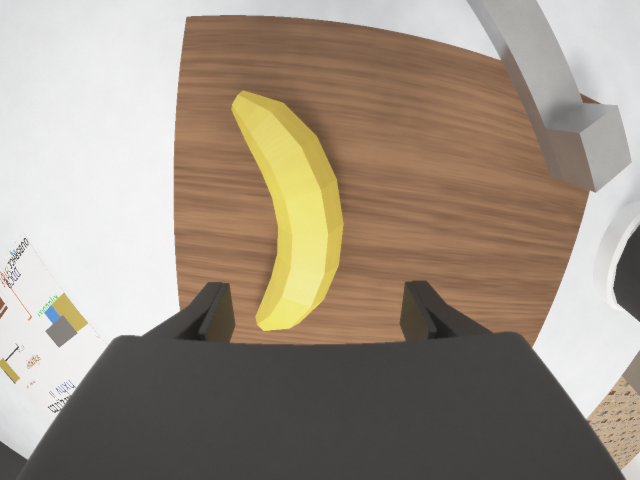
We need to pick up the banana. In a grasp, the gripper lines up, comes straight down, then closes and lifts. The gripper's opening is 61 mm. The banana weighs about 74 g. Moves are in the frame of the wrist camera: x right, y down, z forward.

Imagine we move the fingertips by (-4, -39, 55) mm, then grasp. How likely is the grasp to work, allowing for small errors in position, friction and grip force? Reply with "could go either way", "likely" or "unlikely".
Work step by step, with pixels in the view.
Open fingertips: (252, 210) and (369, 209)
Their height above the table: 8 mm
Way in: clear.
The fingers overlap it by 20 mm from their tips.
Width at the pads: 34 mm
Once gripped, the pads press on it head-on.
Weight: about 74 g
Center of mass: (295, 225), 8 mm horizontally from the middle of where it's gripped
The pads can hold that.
Answer: likely

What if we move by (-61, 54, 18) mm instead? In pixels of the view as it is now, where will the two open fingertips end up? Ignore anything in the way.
(132, 397) and (249, 411)

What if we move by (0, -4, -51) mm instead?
(173, 330) and (457, 328)

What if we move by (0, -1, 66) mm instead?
(263, 279) and (373, 278)

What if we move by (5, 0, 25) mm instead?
(259, 294) and (399, 292)

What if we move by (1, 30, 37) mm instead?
(257, 350) and (383, 349)

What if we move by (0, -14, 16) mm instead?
(242, 263) and (393, 261)
